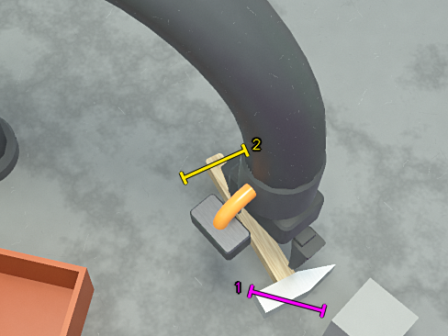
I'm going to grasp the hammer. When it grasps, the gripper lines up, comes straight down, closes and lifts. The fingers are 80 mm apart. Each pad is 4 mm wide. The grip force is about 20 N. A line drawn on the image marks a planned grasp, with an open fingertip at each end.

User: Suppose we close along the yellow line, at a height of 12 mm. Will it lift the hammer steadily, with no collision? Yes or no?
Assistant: No
